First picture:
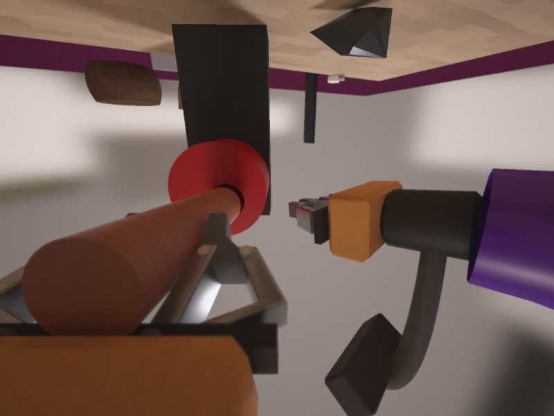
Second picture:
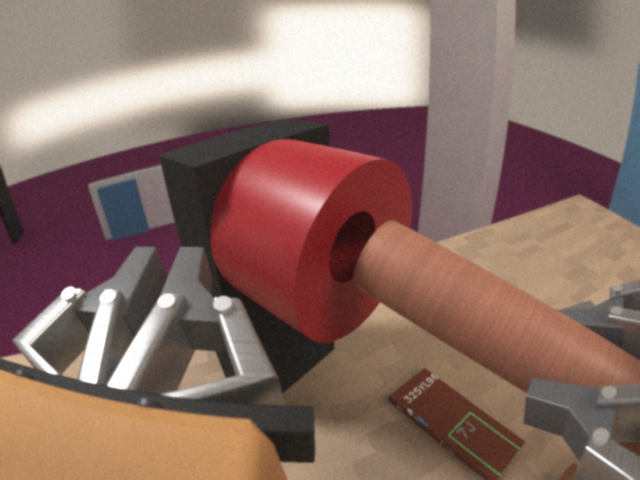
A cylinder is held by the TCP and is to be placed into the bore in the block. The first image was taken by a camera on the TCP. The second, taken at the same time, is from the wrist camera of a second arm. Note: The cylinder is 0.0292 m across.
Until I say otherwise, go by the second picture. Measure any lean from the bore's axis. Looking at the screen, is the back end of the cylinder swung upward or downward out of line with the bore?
downward

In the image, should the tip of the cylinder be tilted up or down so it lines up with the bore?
down

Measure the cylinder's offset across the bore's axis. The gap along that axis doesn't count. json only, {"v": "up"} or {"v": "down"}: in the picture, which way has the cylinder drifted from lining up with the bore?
{"v": "up"}

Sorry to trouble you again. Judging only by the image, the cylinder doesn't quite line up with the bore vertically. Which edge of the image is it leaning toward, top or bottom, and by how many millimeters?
Top, 0.9 mm
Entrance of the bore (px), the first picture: [226, 201]
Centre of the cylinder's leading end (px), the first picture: [222, 205]
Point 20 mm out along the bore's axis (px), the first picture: [220, 209]
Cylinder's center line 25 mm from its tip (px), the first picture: [213, 211]
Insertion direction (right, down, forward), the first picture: [-0.01, -0.33, 0.94]
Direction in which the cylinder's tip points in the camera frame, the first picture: [0.00, -0.18, 0.98]
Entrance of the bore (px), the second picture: [354, 247]
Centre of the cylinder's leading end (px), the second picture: [377, 254]
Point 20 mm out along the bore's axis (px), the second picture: [397, 265]
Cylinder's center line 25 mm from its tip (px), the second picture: [433, 287]
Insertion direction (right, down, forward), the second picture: [-0.74, -0.32, 0.59]
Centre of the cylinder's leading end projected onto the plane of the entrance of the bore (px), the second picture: [355, 245]
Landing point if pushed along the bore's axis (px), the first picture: [225, 201]
